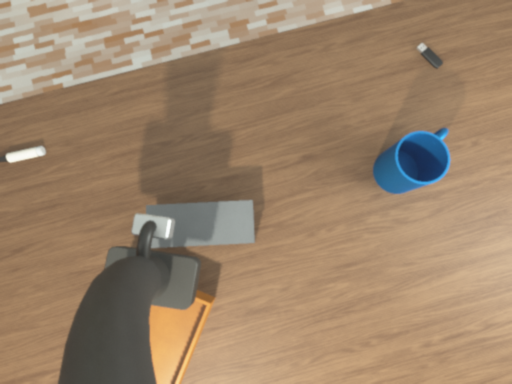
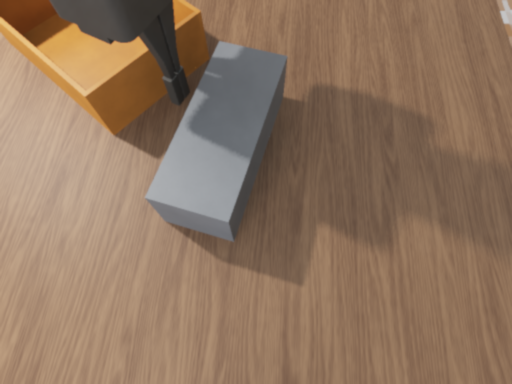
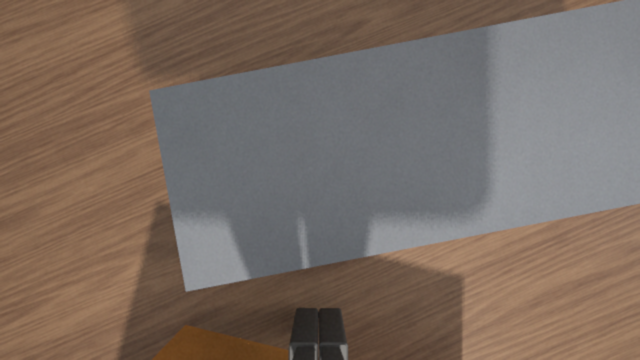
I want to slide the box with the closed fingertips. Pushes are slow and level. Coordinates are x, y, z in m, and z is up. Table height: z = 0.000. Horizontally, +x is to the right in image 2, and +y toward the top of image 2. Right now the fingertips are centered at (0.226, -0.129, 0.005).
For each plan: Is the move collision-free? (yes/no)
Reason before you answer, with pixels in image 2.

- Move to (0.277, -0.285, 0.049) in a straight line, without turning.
Path of the gripper's tip: (180, 97) to (222, 245)
Height above the table: 0.005 m to 0.049 m
After 0.048 m, a finger hits the box at (192, 98).
Answer: no
